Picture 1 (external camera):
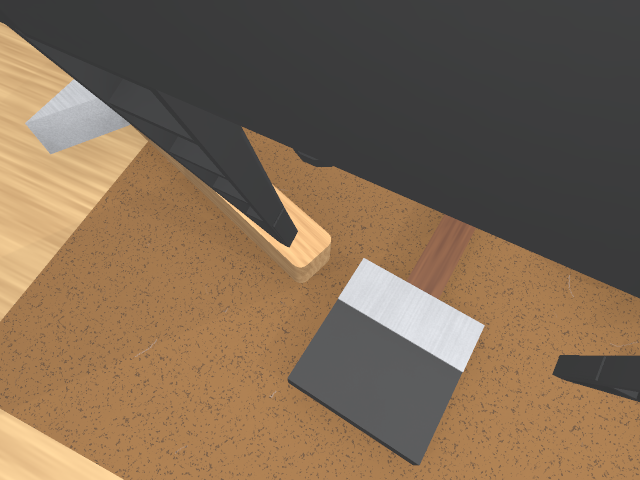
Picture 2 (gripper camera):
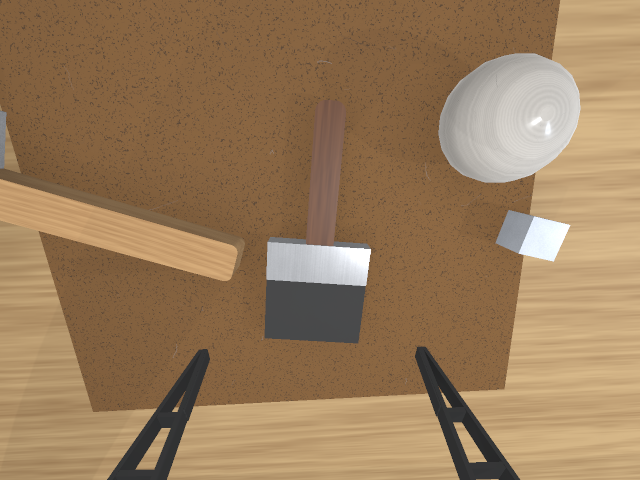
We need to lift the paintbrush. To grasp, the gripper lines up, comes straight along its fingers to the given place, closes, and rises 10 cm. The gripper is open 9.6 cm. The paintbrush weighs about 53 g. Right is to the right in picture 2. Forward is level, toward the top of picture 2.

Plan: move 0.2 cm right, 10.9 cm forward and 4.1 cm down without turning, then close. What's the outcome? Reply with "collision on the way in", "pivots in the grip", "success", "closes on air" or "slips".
closes on air

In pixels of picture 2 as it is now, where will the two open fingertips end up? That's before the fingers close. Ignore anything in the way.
(220, 112) and (411, 114)

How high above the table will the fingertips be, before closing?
3.6 cm

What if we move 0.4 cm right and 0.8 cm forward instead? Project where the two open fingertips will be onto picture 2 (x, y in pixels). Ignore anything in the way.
(215, 338) and (425, 336)

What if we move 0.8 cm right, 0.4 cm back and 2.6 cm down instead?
(239, 331) and (413, 329)

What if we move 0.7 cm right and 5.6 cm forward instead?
(212, 237) and (443, 236)

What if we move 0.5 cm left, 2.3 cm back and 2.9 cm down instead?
(221, 357) and (387, 355)
